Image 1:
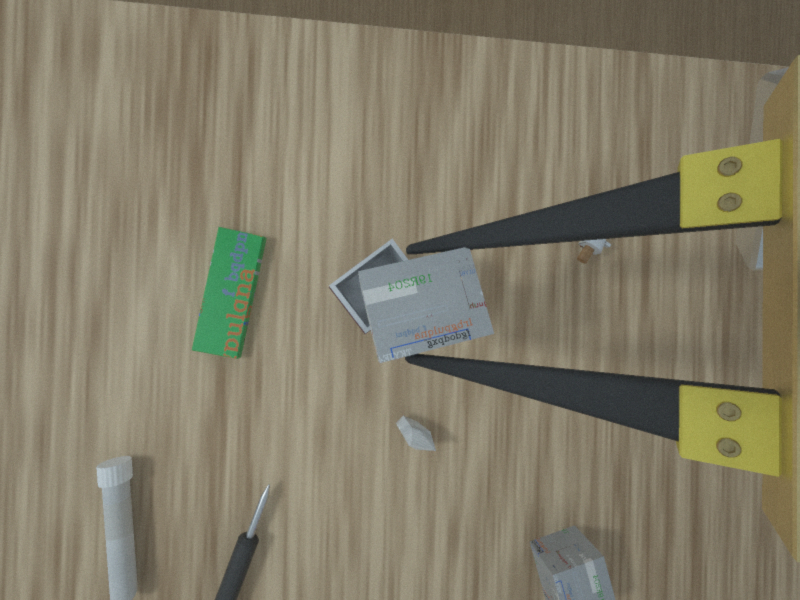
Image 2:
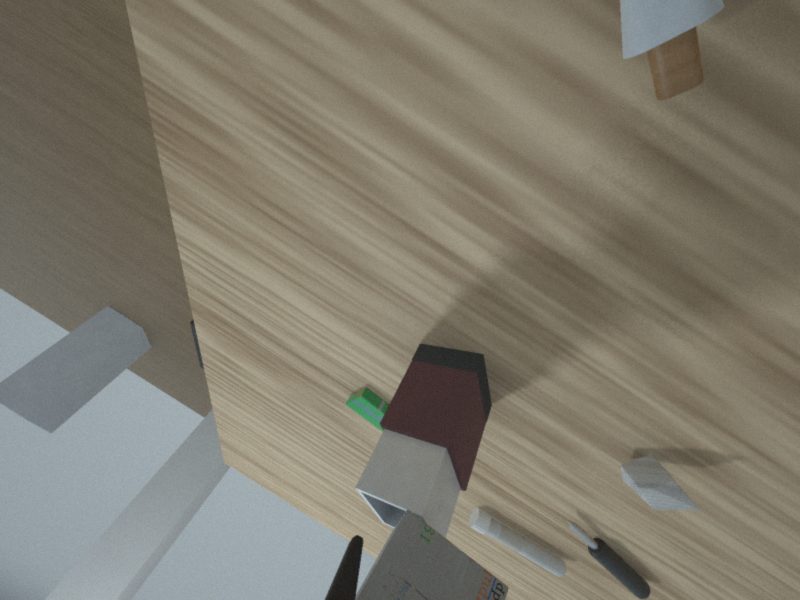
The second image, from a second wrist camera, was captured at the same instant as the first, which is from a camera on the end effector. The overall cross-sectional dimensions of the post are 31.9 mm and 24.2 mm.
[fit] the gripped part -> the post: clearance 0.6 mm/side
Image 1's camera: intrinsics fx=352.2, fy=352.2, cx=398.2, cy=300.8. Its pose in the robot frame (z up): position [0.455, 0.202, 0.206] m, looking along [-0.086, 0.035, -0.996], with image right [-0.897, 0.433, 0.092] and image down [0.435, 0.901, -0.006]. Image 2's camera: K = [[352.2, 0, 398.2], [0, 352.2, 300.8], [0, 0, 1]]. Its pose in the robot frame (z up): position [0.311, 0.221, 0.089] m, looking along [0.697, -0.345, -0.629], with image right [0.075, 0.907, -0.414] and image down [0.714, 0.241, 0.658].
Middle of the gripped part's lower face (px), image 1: [415, 312]
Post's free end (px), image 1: [379, 285]
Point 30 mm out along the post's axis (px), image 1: [382, 281]
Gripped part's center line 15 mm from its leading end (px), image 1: [421, 307]
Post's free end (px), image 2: [399, 520]
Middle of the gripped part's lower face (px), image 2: [440, 555]
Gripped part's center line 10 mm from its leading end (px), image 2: [423, 591]
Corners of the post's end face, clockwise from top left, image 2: [355, 487], [422, 516], [441, 550], [382, 523]
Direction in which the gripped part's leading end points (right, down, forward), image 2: [0.54, -0.58, 0.61]
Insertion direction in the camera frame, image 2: [0.41, -0.66, 0.63]
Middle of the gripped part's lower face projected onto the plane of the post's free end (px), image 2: [445, 536]
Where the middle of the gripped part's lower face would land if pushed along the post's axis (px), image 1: [414, 312]
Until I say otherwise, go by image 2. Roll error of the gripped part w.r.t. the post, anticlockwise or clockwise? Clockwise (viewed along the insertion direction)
Clockwise
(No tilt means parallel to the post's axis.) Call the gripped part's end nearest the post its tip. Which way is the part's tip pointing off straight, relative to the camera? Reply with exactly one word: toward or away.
away
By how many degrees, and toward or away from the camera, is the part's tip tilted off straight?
2 degrees, away from the camera.
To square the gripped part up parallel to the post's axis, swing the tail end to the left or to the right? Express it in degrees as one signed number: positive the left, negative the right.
-8
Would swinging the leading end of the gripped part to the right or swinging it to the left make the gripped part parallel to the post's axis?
Left
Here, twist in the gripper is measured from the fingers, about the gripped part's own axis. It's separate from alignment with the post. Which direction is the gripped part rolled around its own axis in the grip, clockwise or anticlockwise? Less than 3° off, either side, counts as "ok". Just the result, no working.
Anticlockwise
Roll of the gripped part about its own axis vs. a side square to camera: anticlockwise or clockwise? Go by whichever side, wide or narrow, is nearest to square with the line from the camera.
Clockwise
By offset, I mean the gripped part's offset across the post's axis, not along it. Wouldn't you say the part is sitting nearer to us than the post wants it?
Yes
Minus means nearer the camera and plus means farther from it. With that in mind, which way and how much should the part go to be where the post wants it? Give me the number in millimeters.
+10 mm
